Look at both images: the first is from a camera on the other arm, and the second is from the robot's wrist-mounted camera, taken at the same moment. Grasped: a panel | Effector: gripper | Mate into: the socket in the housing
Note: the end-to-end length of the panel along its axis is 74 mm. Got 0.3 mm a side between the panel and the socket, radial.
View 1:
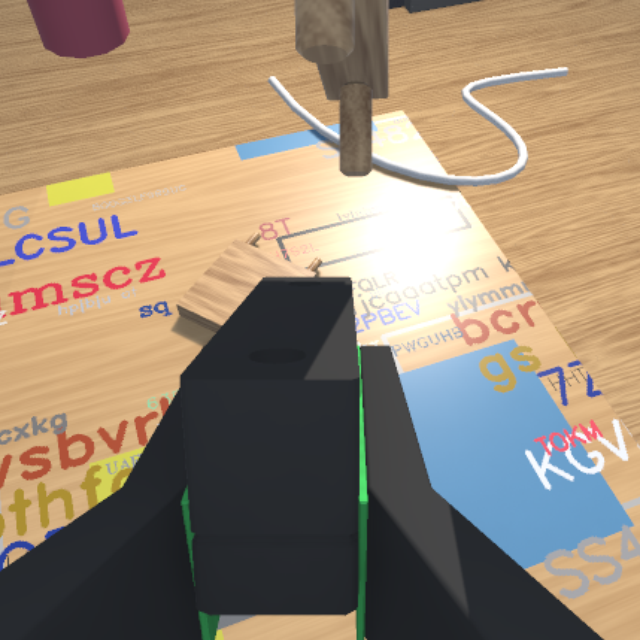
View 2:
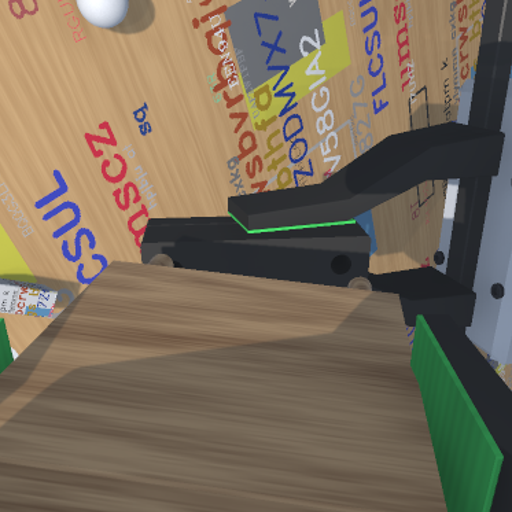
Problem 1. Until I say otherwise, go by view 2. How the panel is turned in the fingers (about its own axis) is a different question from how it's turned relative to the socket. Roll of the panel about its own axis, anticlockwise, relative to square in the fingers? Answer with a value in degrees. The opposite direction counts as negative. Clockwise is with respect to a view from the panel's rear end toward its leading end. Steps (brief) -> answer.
Across its leading end, its midline runs from [152, 262] to [370, 287]
Square in the fingers, that would run from [152, 270] to [371, 279]
So it's rolled about 5° clockwise
Answer: -5

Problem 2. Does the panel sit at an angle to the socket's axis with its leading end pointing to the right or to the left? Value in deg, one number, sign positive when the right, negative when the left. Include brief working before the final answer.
Leading end at [260, 274]
50 mm back along its center line: [219, 399]
If it were straight, that would be at [291, 397]
The difference has a component of 70.3 px to the left
At about 6.76 px/mm, that's 70.3 / 6.76 = 10.4 mm
Its rear end leans asin(10.4 / 50) = 12° that way, so its leading end points to the right
Answer: 12

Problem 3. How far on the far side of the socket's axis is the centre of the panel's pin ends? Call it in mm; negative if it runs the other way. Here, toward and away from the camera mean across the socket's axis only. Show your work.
View 2: leading end at [260, 274], socket at [257, 267]
View 1: leading end at [344, 131], socket at [294, 310]
Let g be the gap along the axis, d the offset away from view 2's camera, and s the offset to the right in view 2
s ≈ 0.1 mm
In view 2 it looks 1.7 mm out along the axis: 0.36 g + 0.93 d = 1.7
In view 1 it looks 21.6 mm out along the axis: 0.98 g - 0.03 d - 0.19 s = 21.6
Solving: g = 21.9 mm, d = -6.6 mm
Answer: -6.6

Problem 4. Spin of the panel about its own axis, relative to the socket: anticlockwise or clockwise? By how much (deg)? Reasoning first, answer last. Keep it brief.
Across its leading end, its midline runs from [152, 262] to [370, 287]
Matched to the socket, that would run from [153, 270] to [371, 279]
So it's rolled about 5° clockwise
Answer: Clockwise, 5°
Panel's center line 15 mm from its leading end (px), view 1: [343, 4]
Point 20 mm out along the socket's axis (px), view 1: [291, 146]
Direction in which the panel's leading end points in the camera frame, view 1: [0.01, 1.00, 0.06]
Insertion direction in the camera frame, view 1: [0.00, 0.96, 0.27]
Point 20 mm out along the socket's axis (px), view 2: [265, 297]
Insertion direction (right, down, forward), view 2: [-0.10, -0.45, 0.89]
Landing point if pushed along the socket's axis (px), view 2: [252, 244]
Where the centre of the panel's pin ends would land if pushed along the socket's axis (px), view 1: [344, 307]

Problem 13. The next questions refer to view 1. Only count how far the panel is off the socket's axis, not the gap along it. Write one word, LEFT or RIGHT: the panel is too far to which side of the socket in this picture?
RIGHT

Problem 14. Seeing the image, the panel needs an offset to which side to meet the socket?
The left
